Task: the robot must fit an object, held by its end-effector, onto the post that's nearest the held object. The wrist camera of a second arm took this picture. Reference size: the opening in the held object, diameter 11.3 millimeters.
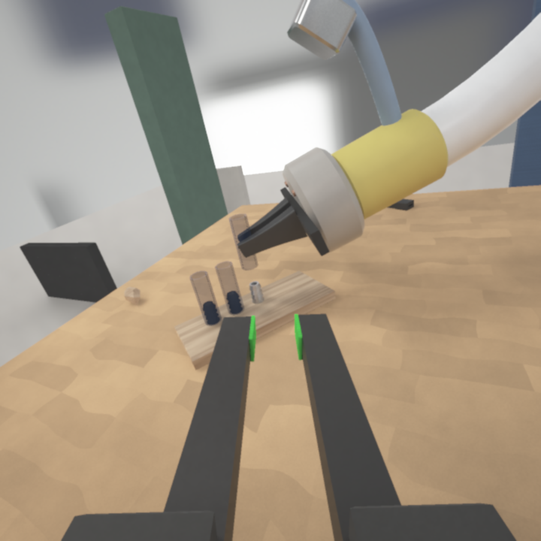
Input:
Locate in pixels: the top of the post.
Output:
(254, 283)
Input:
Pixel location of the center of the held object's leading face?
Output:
(249, 266)
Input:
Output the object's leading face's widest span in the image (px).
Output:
17
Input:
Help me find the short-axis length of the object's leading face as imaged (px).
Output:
7
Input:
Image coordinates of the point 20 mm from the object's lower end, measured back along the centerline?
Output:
(244, 244)
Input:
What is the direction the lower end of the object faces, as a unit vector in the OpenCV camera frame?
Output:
[0.19, 0.88, 0.44]
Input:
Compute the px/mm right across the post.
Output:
1.2
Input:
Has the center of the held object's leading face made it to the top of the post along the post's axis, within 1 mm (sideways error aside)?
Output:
No
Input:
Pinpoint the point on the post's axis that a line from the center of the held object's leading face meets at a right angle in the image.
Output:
(249, 266)
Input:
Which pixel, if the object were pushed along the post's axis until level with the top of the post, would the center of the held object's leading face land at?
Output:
(254, 283)
